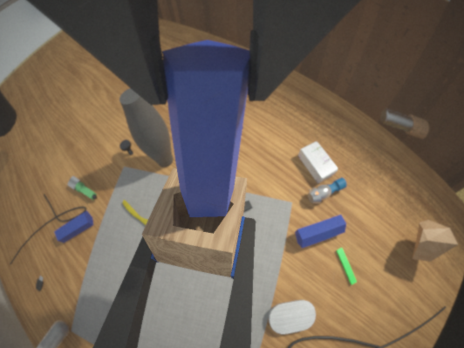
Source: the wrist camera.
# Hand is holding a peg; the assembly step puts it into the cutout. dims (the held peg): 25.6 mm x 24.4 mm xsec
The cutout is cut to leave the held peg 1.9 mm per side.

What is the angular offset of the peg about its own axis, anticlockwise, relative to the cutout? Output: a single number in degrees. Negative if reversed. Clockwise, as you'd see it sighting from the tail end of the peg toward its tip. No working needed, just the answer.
16
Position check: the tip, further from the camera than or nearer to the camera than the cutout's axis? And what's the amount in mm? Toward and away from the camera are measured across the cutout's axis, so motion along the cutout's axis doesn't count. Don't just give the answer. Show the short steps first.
Tip at (207,196), cutout at (200,206)
Gap along the axis ≈ 3.4 mm
Pushed straight in, it lands at (207,200)
Its miss has a component of 5.2 px further from the camera
Scale that way ≈ 1.67 px/mm
Offset = 5.2 / 1.67 = 3.1 mm
So: further, 3.1 mm
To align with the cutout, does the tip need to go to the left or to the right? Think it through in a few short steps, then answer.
Tip at (207,196), cutout at (200,206)
Gap along the axis ≈ 3.4 mm
Pushed straight in, it lands at (207,200)
Its miss has a component of 8.0 px to the right
Scale that way ≈ 2.12 px/mm
Offset = 8.0 / 2.12 = 3.8 mm
So: left
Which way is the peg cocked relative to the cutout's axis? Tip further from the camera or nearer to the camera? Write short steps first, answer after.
If it were straight, the peg would be seen about 40° from end-on
It's seen about 34° from end-on
Its tail end leans 40 - 34 = 6° nearer to the camera, so its tip points further from the camera
So: further
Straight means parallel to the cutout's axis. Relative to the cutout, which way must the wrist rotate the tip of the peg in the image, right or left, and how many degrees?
Right, 2 degrees
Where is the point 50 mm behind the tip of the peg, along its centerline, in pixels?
(207,103)
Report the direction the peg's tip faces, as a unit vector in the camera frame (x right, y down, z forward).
[-0.06, 0.58, 0.81]
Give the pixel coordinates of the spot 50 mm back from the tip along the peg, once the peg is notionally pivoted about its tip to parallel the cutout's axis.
(199,96)
